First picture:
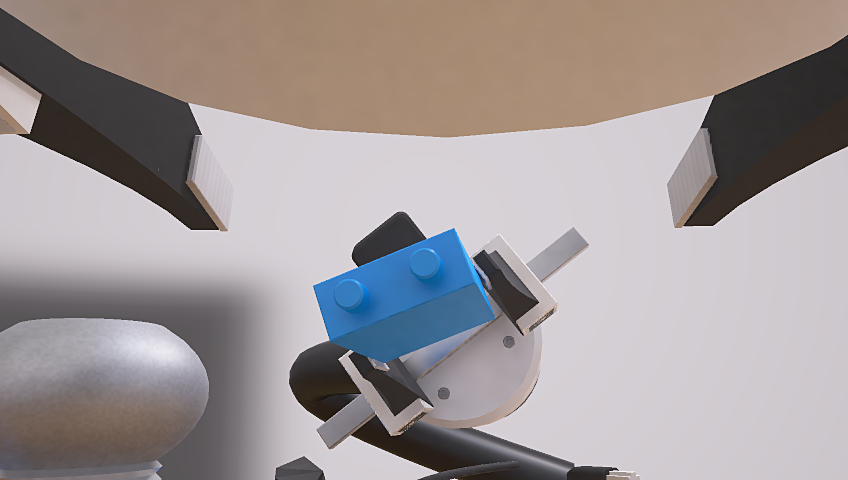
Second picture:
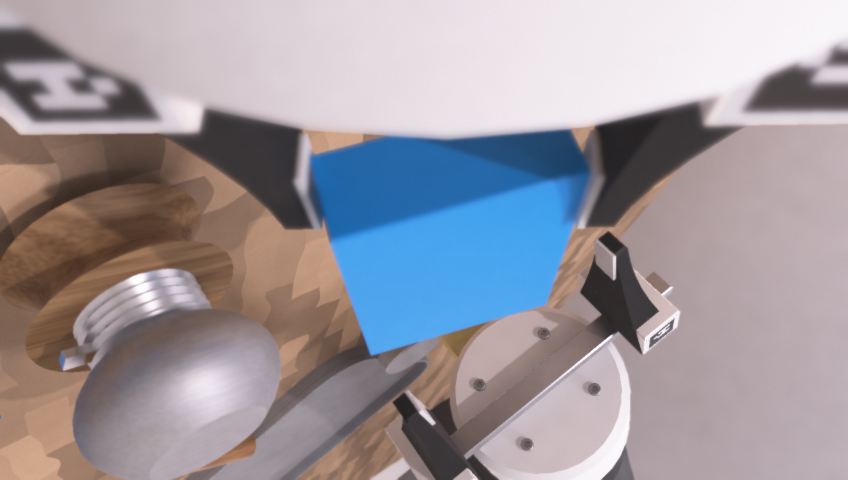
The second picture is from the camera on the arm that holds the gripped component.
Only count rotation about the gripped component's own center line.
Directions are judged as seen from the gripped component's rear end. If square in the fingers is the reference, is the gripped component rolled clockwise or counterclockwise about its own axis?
counterclockwise
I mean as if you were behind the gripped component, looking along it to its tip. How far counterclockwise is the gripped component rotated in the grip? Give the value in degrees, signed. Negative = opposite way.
+17
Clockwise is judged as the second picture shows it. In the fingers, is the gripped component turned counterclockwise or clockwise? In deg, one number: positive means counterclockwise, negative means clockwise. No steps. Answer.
+17
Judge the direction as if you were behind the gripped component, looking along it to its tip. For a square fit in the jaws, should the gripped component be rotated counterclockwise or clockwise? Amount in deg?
clockwise, 17 degrees
